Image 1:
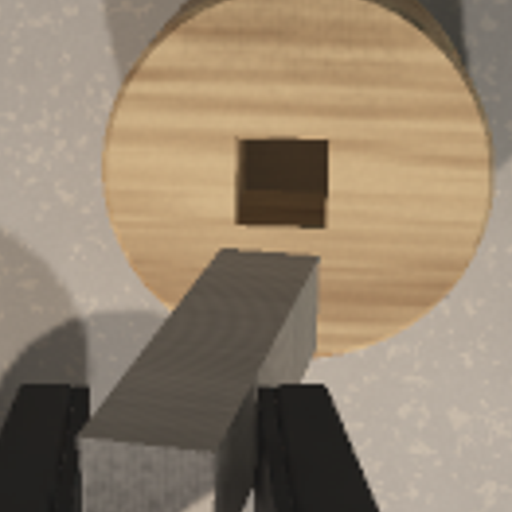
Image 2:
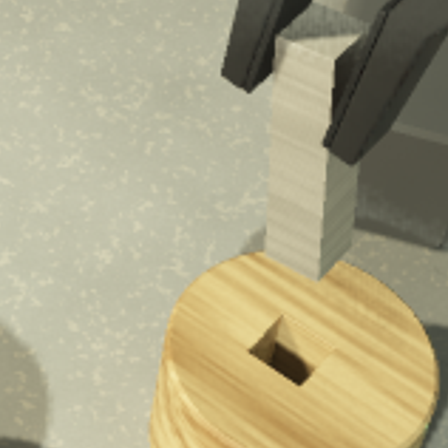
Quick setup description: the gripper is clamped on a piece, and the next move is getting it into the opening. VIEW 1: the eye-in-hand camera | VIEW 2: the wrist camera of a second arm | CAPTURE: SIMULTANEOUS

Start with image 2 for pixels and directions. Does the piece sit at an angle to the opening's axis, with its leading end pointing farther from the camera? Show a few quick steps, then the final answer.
Leading end at (308, 251)
30 mm back along its center line: (318, 99)
If it were straight, that would be at (344, 113)
The difference has a component of 8.5 px farther from the camera
At about 5.03 px/mm, that's 8.5 / 5.03 = 1.7 mm
Its rear end leans asin(1.7 / 30) = 3° that way, so its leading end points closer to the camera
Answer: no
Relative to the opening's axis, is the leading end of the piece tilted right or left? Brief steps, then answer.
Leading end at (308, 251)
30 mm back along its center line: (318, 99)
If it were straight, that would be at (344, 113)
The difference has a component of 28.9 px left
At about 7.35 px/mm, that's 28.9 / 7.35 = 3.9 mm
Its rear end leans asin(3.9 / 30) = 7° that way, so its leading end points right
Answer: right
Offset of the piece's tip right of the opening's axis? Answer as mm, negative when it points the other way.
-1.4
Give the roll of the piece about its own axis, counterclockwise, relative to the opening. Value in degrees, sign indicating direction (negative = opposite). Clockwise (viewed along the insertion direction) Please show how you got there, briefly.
Across its leading end, its midline runs from (282, 238) to (334, 264)
Matched to the opening, that would run from (282, 238) to (334, 264)
So it's rolled about 0°
Answer: 0
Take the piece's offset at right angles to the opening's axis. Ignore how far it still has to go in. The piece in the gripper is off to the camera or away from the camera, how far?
To the camera, 3.4 mm.
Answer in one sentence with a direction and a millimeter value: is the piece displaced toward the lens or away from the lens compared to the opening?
It is displaced 3.4 mm toward the lens.
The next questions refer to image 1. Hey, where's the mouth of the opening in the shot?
(282, 182)
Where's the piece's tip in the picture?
(268, 298)
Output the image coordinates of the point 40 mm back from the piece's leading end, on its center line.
(154, 492)
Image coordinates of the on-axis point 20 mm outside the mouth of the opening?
(274, 235)
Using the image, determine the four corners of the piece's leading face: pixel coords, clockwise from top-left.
(221, 247), (319, 255), (316, 349), (219, 340)
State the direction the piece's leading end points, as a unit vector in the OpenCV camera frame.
[0.27, -0.33, 0.90]
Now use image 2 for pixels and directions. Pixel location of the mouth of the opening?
(291, 349)
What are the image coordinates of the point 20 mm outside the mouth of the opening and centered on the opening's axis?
(312, 272)
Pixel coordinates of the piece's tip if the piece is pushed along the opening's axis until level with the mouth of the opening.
(278, 363)
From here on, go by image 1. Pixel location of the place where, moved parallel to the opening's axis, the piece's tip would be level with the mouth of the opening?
(280, 214)
